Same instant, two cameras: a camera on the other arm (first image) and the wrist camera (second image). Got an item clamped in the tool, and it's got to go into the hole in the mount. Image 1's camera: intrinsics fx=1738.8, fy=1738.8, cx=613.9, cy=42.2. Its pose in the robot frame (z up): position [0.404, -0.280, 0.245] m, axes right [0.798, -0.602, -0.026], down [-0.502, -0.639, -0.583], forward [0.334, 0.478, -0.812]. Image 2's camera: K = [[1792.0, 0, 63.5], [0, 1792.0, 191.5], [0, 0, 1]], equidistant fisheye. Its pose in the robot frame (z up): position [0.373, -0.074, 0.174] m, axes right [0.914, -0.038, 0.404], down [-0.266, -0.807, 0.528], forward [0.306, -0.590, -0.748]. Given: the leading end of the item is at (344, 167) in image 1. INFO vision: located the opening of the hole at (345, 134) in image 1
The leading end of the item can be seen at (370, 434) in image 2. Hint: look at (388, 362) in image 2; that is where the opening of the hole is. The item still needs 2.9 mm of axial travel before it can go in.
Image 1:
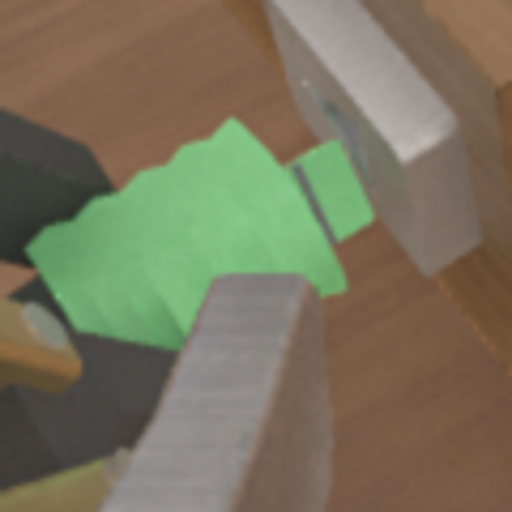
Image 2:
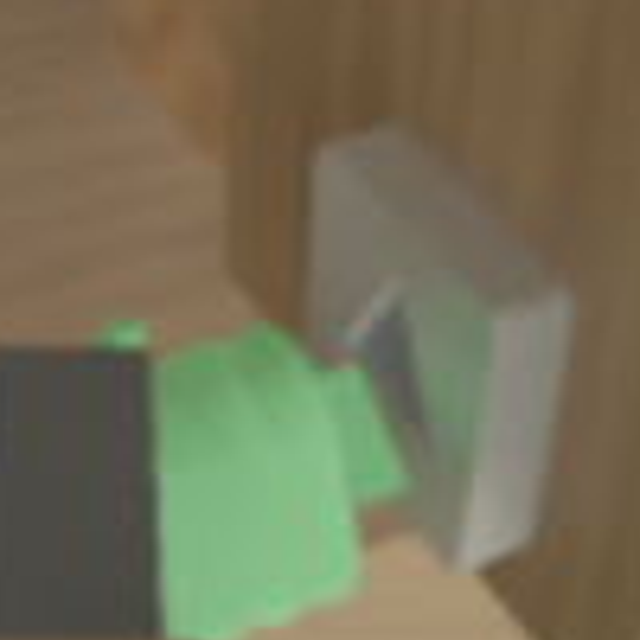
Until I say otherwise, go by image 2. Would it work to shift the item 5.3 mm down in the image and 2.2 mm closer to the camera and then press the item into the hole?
No. That move goes the wrong way. Roll the item 25° clockwise, as seen from its rear end. Move the item 5.3 mm up in the image and 2.2 mm closer to the camera. Then slide it straight in.
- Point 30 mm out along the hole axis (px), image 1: (107, 280)
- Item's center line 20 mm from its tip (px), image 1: (184, 266)
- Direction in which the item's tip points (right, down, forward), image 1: [0.80, -0.50, 0.33]
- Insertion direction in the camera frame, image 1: [0.80, -0.50, 0.33]
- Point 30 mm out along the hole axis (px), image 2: (63, 475)
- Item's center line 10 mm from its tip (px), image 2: (267, 472)
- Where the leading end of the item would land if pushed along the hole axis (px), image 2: (398, 423)
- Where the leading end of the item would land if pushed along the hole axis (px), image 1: (366, 153)
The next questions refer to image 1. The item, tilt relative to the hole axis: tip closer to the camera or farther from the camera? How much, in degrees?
0°
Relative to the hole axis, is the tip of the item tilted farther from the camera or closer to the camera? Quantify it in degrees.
0°
